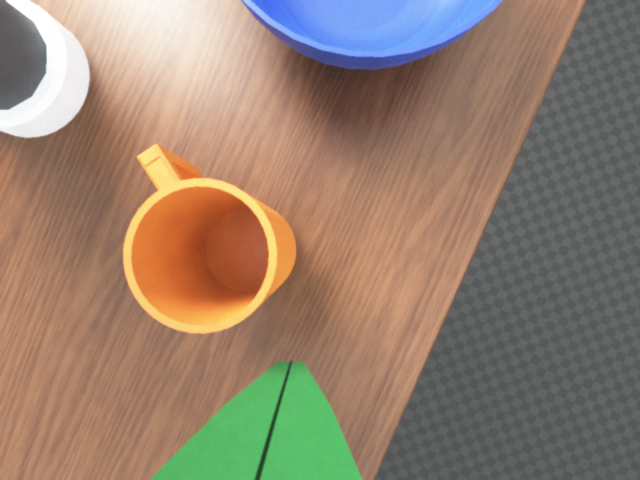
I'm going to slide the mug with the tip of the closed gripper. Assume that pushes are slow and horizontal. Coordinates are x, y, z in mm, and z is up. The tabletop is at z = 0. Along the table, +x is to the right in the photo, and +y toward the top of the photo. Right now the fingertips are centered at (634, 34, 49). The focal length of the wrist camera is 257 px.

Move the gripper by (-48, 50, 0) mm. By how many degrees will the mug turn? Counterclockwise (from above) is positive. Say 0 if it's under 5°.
-29
